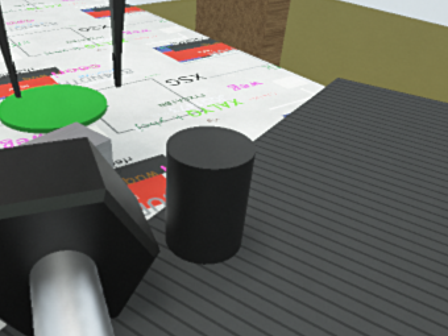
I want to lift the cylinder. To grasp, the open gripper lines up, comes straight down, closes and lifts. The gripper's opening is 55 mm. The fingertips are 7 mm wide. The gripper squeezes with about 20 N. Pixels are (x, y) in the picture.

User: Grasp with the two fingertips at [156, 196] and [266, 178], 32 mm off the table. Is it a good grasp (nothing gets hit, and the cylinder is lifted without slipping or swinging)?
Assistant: Yes.
